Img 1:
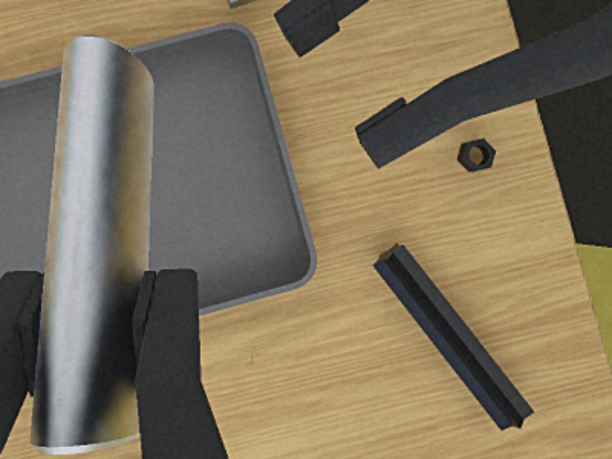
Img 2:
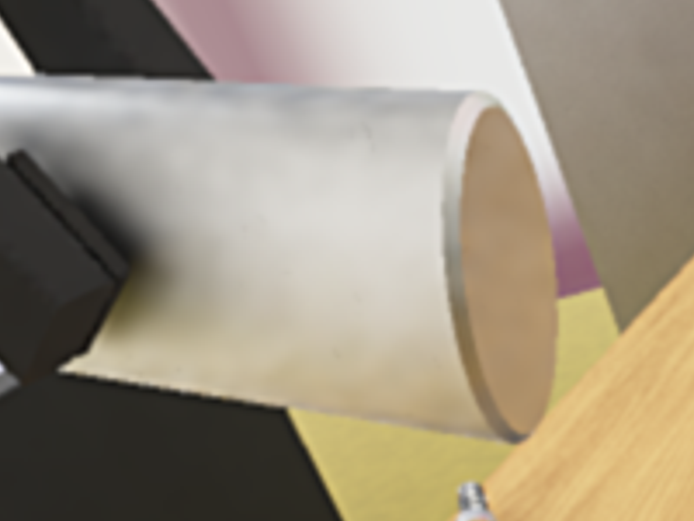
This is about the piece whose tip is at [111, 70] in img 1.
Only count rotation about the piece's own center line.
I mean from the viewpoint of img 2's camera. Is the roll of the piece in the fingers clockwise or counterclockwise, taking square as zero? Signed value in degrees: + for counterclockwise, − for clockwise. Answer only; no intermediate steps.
-6
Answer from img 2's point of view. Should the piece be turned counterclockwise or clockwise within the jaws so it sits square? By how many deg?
counterclockwise, 6 degrees
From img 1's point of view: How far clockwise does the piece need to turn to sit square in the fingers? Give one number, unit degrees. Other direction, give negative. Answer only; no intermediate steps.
6
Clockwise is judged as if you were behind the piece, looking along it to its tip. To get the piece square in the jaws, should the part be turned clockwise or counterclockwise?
clockwise
